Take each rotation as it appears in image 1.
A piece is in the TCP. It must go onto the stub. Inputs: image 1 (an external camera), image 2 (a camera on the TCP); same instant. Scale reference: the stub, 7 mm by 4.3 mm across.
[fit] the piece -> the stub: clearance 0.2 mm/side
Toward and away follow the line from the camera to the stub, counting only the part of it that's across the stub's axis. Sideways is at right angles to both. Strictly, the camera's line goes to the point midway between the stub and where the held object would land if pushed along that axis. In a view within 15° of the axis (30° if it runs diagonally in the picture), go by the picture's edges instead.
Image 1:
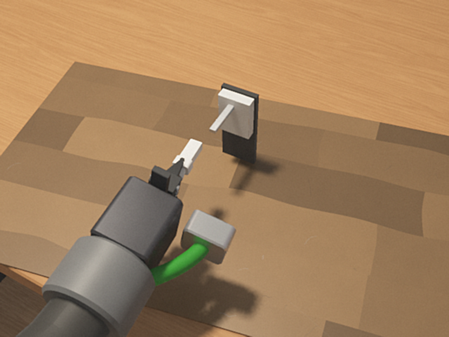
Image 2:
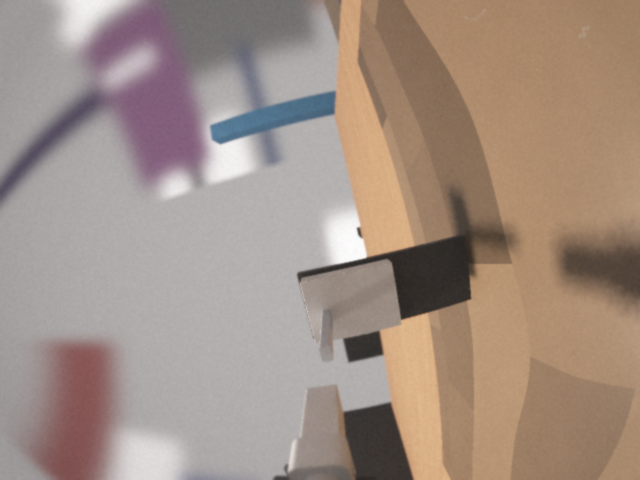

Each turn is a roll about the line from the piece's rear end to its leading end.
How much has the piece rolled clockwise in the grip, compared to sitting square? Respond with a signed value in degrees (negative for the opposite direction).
-12

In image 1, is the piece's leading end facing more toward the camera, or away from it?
Away

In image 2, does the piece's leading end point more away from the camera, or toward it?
Away

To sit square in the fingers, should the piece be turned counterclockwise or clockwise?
Clockwise
